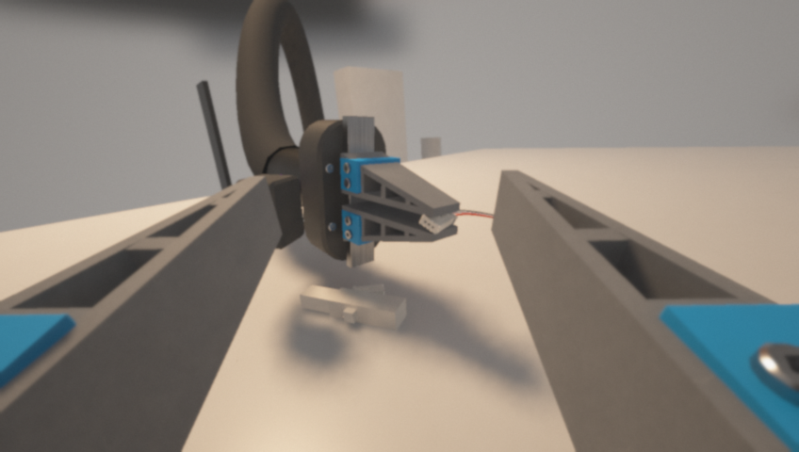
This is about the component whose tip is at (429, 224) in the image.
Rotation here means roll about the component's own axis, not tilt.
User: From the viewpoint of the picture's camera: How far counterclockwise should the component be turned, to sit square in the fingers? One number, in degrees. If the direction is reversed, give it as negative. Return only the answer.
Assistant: 25
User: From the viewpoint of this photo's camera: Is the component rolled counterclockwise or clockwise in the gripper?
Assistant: Clockwise
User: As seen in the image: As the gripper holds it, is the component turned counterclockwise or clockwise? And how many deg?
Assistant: 25° clockwise
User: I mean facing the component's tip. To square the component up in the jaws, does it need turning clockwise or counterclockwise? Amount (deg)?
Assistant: 25° counterclockwise
